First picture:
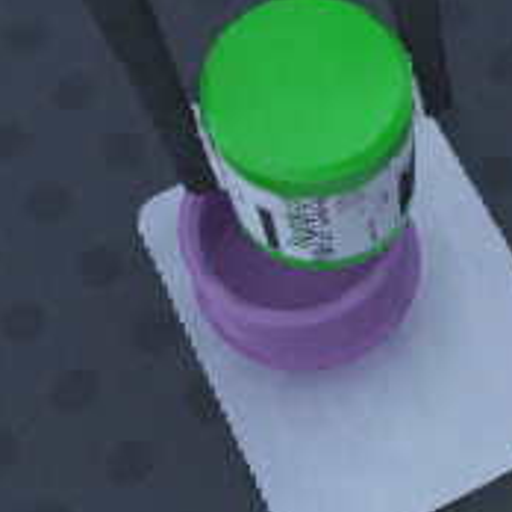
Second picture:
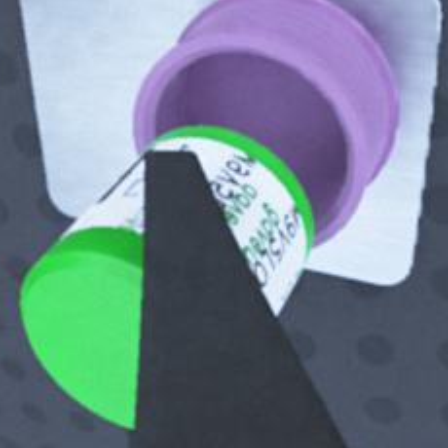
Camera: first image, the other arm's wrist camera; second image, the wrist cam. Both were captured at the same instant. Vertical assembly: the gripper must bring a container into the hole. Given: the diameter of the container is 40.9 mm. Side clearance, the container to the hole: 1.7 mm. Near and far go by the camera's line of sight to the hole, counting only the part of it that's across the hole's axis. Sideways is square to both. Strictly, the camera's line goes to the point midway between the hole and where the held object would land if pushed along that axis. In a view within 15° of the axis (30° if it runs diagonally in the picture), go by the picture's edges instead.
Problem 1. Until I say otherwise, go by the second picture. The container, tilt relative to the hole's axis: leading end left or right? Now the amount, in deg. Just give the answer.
1 degree right
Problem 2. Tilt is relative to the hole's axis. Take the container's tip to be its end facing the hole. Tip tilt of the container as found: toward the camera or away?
As found, the tip is tilted 3° toward the camera.
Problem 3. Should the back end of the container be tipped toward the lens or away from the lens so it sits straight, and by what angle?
Toward the lens, 3°
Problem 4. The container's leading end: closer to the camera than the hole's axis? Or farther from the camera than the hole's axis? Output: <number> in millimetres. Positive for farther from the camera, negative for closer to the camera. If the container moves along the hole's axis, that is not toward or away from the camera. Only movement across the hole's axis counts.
8.4
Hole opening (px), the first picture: [292, 218]
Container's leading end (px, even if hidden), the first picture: [324, 189]
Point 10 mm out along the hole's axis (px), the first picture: [285, 199]
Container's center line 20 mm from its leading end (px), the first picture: [317, 148]
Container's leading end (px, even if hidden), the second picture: [224, 208]
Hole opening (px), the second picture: [244, 152]
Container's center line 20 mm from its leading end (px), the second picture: [183, 263]
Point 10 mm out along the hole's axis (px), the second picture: [228, 174]
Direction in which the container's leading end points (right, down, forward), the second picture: [0.51, -0.56, 0.66]
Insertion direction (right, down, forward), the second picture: [0.48, -0.54, 0.70]
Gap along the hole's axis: 9.1 mm
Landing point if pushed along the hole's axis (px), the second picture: [239, 187]
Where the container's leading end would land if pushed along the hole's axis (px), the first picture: [329, 206]
